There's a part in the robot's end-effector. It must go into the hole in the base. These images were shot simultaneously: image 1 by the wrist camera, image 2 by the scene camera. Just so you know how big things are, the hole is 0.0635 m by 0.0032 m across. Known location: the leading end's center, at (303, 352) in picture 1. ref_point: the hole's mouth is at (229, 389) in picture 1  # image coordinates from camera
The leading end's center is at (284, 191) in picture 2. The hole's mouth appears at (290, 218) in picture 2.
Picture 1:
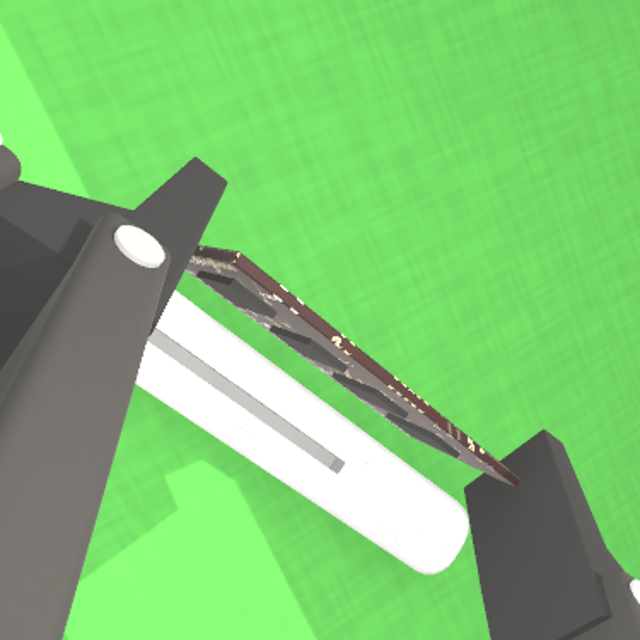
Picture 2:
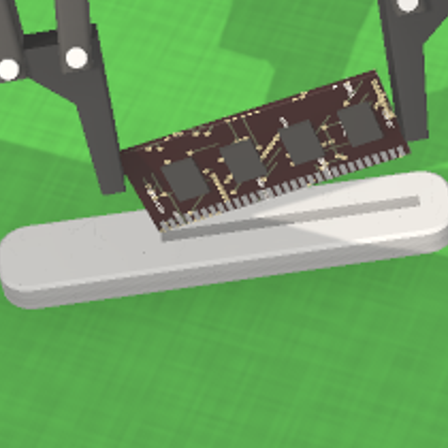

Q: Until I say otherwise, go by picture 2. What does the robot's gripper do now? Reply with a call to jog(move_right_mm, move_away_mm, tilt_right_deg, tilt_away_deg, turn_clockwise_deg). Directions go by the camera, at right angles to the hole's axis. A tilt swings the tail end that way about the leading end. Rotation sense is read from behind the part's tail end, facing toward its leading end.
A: jog(0.5, 11.5, 12, -1, 3)
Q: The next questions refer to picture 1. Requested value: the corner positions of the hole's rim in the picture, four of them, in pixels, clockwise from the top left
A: (100, 287), (345, 462), (337, 474), (90, 301)
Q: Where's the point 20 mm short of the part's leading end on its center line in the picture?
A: (364, 376)
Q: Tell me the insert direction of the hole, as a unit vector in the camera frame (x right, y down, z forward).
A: [-0.40, -0.08, 0.91]
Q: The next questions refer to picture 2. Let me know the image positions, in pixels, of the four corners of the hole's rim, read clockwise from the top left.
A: (160, 231), (418, 195), (420, 205), (161, 242)
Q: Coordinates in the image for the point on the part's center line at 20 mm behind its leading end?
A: (258, 140)
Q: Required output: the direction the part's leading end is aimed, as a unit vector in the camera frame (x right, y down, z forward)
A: [0.25, 0.55, 0.80]
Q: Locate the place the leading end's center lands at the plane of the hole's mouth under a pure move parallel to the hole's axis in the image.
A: (293, 256)
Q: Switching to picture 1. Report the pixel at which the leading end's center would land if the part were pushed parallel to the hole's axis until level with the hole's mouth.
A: (263, 345)
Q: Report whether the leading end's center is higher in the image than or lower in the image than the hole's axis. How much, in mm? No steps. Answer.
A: 9 mm higher
